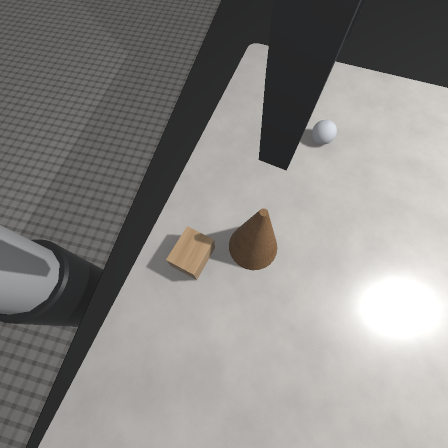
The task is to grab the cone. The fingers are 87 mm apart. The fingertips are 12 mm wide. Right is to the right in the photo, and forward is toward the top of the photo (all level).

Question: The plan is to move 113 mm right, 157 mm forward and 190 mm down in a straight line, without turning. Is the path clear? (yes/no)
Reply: yes
